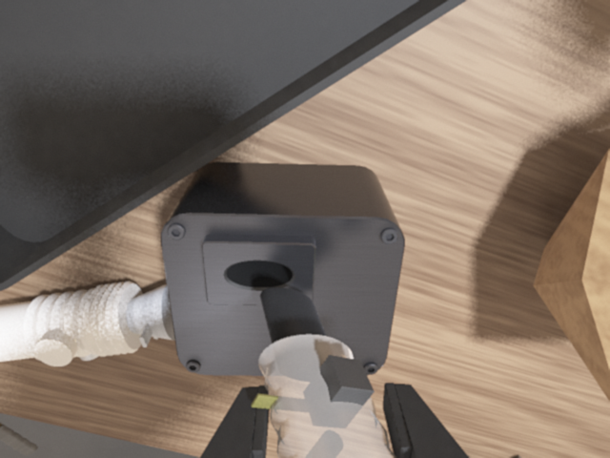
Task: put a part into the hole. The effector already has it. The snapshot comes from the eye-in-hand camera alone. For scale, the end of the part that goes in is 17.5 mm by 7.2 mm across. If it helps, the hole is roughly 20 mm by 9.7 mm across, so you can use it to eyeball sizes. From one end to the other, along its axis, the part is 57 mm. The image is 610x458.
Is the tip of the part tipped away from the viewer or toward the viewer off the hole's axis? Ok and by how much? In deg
toward, 4 degrees

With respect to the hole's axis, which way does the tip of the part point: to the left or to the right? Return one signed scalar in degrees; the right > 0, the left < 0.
-14

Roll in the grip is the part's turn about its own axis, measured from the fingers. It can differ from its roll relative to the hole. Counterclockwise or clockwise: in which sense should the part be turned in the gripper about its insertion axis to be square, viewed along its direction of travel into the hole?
Counterclockwise

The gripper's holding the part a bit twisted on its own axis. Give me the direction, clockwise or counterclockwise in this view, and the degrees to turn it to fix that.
Counterclockwise, 29°

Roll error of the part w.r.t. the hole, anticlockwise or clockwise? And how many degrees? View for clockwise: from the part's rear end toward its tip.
clockwise, 26 degrees

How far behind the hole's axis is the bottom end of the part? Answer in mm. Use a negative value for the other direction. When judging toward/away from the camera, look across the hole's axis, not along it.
3

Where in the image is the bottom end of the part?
(286, 298)

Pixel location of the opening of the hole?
(259, 275)

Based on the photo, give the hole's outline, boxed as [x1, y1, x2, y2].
[226, 262, 292, 289]

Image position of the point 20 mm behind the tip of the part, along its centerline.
(303, 350)

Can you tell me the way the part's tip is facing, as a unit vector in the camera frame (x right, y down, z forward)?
[-0.25, -0.53, 0.81]

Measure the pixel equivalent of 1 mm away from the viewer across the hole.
2.8

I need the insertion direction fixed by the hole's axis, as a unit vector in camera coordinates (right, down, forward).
[-0.01, -0.47, 0.89]

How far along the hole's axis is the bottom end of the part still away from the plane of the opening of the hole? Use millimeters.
5 mm

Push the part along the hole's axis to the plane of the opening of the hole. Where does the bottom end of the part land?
(287, 287)

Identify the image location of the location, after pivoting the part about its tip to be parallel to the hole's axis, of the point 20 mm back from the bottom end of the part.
(284, 346)
